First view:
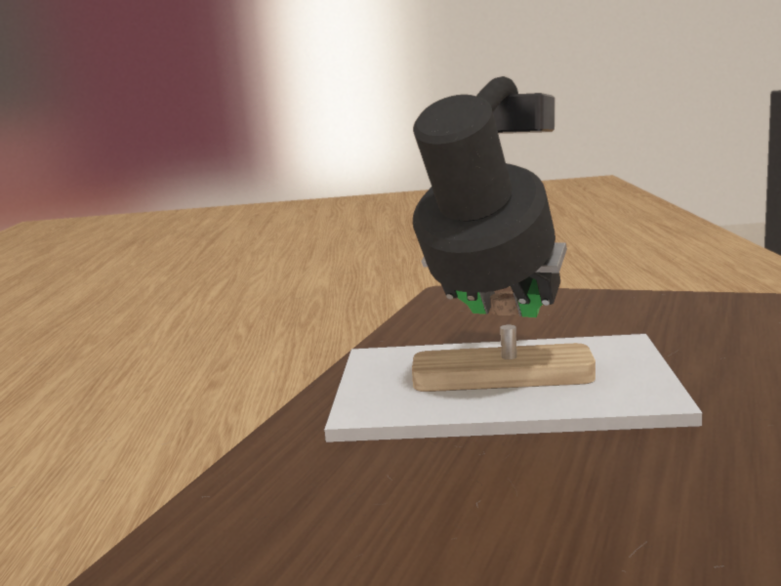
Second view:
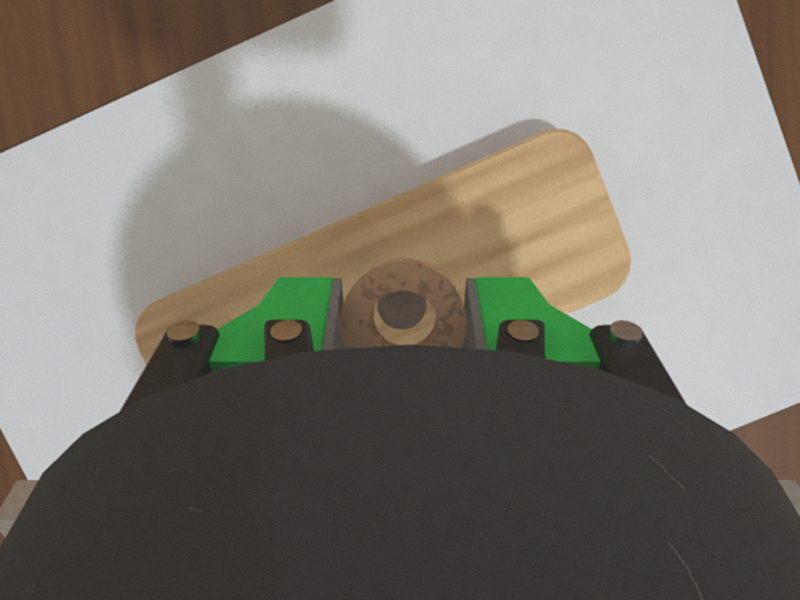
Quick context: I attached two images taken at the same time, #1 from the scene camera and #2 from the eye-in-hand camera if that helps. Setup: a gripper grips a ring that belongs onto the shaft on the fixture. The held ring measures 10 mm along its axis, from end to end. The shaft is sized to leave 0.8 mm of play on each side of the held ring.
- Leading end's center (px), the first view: (507, 310)
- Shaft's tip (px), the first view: (507, 327)
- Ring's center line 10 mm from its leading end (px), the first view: (506, 296)
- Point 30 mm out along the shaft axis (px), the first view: (506, 283)
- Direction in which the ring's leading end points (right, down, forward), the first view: [0.11, 0.96, 0.25]
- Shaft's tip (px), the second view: (401, 305)
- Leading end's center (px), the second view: (404, 314)
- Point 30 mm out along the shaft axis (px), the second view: (402, 330)
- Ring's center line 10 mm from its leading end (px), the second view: (403, 324)
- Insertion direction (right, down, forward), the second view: [0.00, -0.12, 0.99]
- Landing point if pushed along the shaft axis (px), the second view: (404, 306)
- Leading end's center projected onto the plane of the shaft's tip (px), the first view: (508, 327)

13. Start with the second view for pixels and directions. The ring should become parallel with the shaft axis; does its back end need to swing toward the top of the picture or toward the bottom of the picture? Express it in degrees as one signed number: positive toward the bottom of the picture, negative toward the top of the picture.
-0.4

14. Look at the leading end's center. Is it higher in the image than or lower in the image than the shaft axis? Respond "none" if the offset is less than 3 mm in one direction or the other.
none
